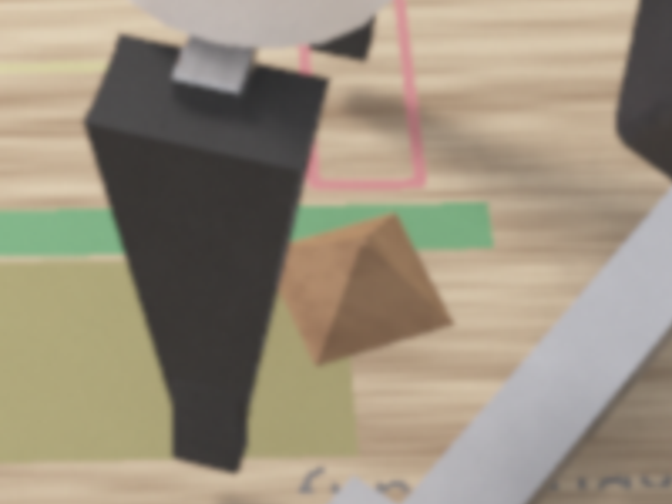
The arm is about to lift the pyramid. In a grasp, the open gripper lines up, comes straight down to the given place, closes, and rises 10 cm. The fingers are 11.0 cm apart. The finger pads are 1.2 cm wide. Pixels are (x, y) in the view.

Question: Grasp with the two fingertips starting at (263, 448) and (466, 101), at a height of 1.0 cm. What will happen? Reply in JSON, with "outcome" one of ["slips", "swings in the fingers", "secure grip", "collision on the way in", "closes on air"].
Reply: {"outcome": "slips"}
